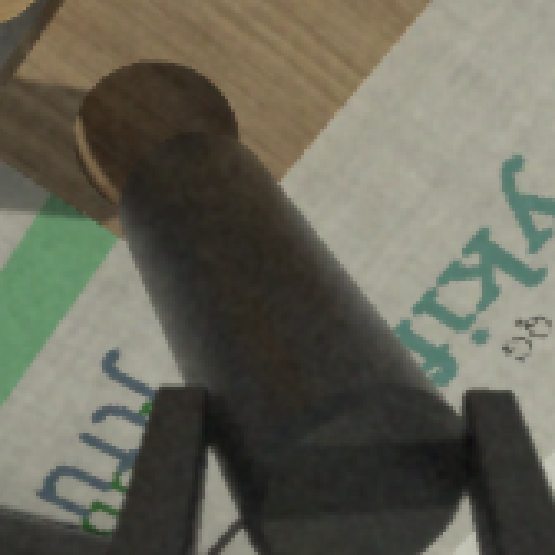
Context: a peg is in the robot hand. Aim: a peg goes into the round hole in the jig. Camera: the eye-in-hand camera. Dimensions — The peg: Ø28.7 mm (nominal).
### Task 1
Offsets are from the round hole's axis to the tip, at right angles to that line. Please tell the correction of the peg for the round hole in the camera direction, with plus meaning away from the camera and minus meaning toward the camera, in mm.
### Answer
-7.4 mm

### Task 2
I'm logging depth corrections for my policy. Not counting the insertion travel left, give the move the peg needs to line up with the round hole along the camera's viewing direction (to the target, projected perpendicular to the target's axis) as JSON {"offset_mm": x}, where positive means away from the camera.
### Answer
{"offset_mm": -7.4}

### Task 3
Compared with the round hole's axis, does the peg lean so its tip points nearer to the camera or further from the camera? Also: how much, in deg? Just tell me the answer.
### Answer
2° further

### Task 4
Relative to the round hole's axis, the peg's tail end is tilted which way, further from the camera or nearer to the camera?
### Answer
nearer

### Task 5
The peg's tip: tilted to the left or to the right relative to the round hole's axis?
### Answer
left

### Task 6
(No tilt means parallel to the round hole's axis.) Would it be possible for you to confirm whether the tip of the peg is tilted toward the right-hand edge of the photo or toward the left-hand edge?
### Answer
It is tilted toward the left-hand edge.

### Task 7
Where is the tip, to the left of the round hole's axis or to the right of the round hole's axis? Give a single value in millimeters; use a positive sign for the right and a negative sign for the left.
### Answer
+6.1
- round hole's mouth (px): (157, 142)
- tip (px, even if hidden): (195, 205)
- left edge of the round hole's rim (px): (74, 147)
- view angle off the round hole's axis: 21°
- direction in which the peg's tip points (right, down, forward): [-0.29, -0.50, 0.81]
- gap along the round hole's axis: 12.9 mm
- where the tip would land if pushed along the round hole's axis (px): (192, 177)
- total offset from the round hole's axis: 9.6 mm
